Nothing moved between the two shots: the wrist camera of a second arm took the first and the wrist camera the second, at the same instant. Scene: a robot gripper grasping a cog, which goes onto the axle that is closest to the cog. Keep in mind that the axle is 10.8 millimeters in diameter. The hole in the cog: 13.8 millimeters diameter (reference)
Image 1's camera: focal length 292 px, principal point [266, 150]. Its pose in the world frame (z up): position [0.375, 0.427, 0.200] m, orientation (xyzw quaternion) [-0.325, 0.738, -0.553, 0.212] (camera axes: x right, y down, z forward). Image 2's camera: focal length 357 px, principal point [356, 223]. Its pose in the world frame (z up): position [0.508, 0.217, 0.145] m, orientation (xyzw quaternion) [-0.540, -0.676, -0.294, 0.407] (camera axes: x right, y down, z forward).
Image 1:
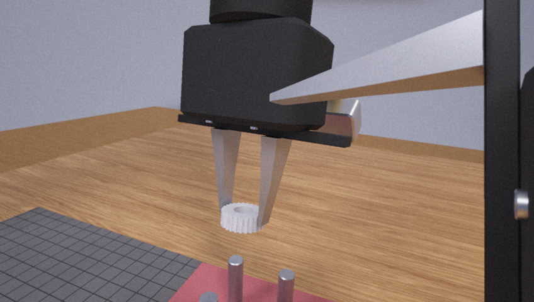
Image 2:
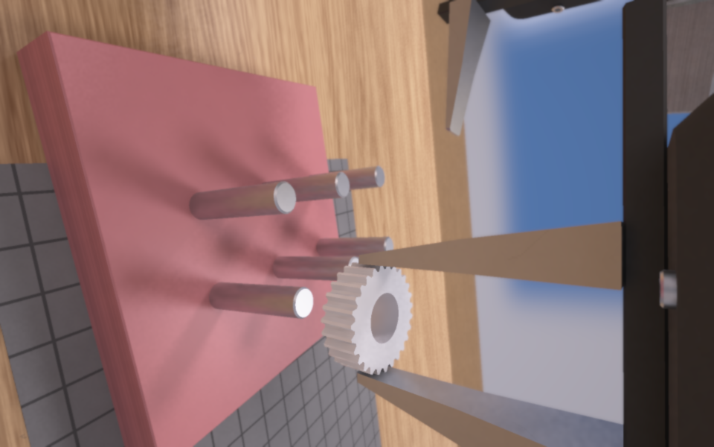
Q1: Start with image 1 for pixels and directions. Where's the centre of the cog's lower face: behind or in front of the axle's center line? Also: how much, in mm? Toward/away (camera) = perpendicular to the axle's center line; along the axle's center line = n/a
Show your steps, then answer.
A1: Image 1: leading end at [242, 224], axle at [235, 259]
Image 2: leading end at [356, 312], axle at [304, 302]
Let g be the gap along the axis, d the offset away from image 1's camera, and s the offset to the right in image 1
s ≈ 4.1 mm
In image 1 it looks 22.7 mm out along the axis: 0.79 g + 0.61 d - 0.01 s = 22.7
In image 2 it looks 15.5 mm out along the axis: 0.79 g - 0.39 d - 0.47 s = 15.5
Solving: g = 24.7 mm, d = 5.3 mm
Answer: 5.3 mm behind
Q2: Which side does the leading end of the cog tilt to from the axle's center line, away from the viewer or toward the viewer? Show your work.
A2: If it were straight, the cog would be seen about 58° from end-on
It's seen about 67° from end-on
Its back end leans 67 - 58 = 9° away from the viewer, so its leading end points toward the viewer
Answer: toward
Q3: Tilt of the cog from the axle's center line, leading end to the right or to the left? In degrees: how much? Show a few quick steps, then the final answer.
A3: Leading end at [242, 224]
10 mm back along its center line: [243, 210]
If it were straight, that would be at [242, 211]
The difference has a component of 0.9 px to the right
At about 1.48 px/mm, that's 0.9 / 1.48 = 0.6 mm
Its back end leans asin(0.6 / 10) = 3° that way, so its leading end points to the left
Answer: 3° left
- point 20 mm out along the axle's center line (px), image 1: [236, 234]
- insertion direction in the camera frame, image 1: [-0.05, 0.95, 0.30]
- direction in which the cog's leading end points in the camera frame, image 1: [-0.09, 0.98, 0.15]
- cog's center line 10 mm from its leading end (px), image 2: [384, 317]
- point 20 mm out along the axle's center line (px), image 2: [354, 307]
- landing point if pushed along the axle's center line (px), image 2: [292, 306]
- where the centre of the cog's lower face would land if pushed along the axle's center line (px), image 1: [241, 254]
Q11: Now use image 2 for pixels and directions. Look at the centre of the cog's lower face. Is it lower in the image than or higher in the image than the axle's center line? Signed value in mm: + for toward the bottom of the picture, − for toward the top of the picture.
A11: 1.5
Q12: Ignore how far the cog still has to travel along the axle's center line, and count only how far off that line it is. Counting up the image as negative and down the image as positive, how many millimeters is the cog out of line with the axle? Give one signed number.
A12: +1.5 mm
